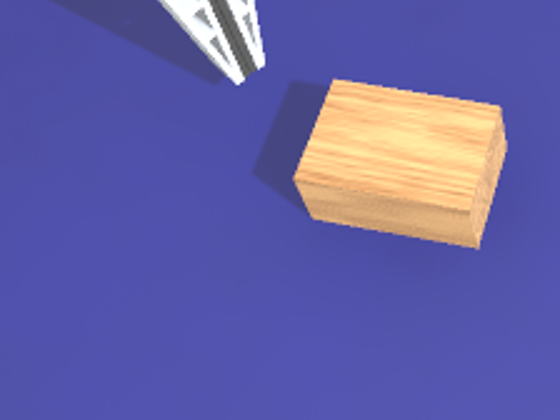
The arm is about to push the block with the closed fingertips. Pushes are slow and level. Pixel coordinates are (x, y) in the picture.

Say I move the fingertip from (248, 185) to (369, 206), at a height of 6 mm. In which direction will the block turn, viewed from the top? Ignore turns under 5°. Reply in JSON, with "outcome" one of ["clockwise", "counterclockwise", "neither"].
{"outcome": "counterclockwise"}
